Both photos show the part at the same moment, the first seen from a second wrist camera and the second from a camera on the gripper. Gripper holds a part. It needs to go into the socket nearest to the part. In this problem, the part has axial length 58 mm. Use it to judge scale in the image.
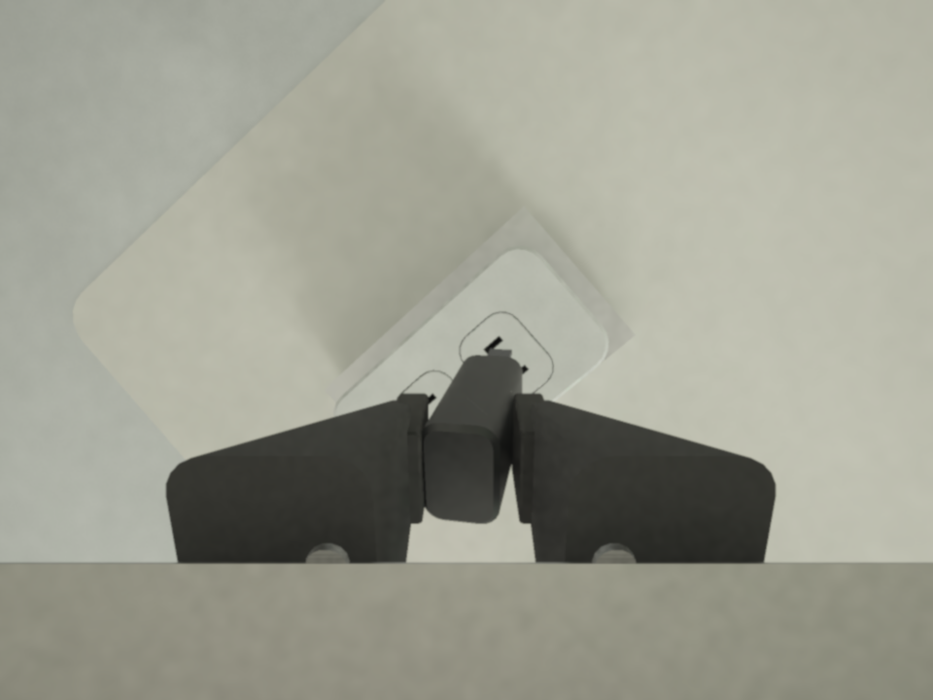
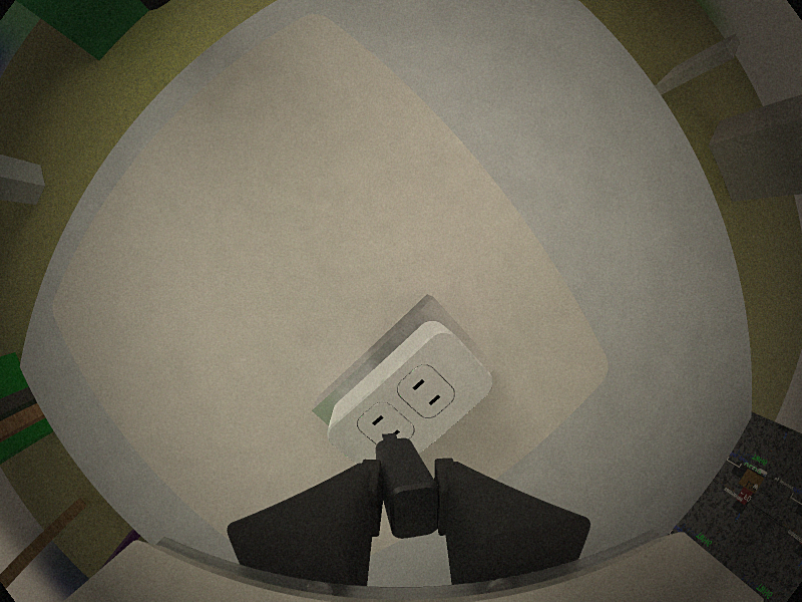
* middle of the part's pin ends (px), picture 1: [501, 371]
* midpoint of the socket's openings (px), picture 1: [506, 359]
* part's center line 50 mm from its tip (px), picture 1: [466, 458]
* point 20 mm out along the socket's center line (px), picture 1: [503, 373]
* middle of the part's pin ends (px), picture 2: [389, 446]
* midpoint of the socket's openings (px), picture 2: [386, 427]
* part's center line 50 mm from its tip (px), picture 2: [411, 502]
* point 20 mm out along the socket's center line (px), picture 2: [387, 447]
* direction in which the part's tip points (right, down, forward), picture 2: [-0.18, 0.06, 0.98]
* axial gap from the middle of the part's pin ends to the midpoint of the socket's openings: 18.9 mm
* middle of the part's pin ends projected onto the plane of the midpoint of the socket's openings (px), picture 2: [387, 427]
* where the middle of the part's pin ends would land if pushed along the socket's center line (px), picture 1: [503, 358]
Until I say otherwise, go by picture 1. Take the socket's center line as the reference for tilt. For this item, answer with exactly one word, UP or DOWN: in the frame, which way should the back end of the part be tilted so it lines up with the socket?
UP
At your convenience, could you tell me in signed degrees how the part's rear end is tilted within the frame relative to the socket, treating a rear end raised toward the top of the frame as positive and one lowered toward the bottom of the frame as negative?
-9°
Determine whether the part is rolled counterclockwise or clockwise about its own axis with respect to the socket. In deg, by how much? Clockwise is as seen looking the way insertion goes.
clockwise, 42 degrees
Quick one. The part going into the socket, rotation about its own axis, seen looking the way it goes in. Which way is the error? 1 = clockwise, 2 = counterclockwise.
1
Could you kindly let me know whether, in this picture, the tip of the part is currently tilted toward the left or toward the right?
The tip is tilted toward the right.
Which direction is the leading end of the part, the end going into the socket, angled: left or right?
right
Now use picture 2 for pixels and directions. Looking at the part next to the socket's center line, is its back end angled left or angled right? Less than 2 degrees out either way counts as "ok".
right
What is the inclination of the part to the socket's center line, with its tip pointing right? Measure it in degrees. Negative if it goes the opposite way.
-6
